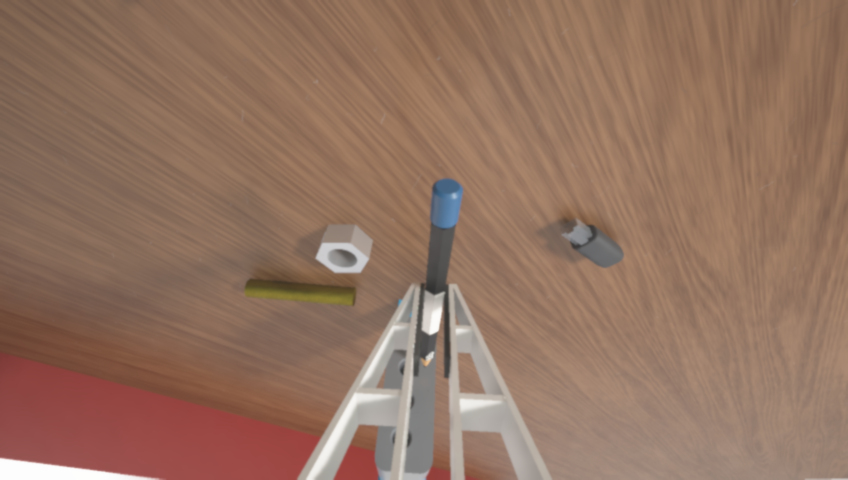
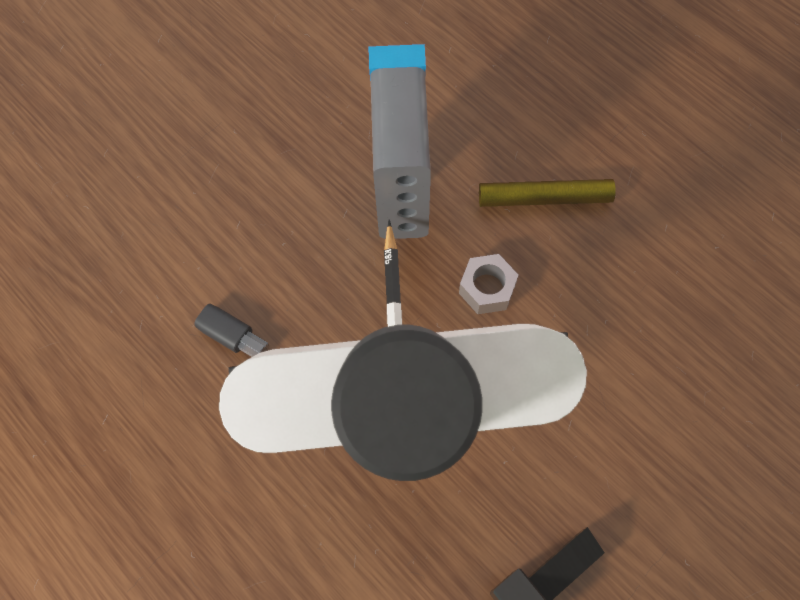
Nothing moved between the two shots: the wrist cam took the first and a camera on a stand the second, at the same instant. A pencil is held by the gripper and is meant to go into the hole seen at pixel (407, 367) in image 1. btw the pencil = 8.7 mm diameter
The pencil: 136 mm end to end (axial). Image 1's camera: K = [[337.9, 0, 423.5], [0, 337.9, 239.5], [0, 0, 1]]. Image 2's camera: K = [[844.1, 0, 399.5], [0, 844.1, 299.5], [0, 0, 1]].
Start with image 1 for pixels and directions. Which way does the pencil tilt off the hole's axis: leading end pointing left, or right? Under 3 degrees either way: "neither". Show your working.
Leading end at [424, 366]
50 mm back along its center line: [429, 327]
If it were straight, that would be at [431, 327]
The difference has a component of 1.8 px left
At about 2.13 px/mm, that's 1.8 / 2.13 = 0.8 mm
Its rear end leans asin(0.8 / 50) = 1° that way, so its leading end points right
Final answer: neither
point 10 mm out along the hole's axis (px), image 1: [407, 361]
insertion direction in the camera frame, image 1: [-0.06, 0.65, 0.75]
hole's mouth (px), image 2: [407, 212]
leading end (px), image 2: [389, 219]
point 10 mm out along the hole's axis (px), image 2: [407, 229]
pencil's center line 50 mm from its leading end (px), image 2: [393, 303]
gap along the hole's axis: 3.9 mm
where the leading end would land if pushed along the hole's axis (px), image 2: [388, 213]
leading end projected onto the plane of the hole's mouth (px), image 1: [424, 369]
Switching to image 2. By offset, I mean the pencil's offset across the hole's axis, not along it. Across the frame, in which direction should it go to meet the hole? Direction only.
right
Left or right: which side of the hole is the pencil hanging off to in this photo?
left
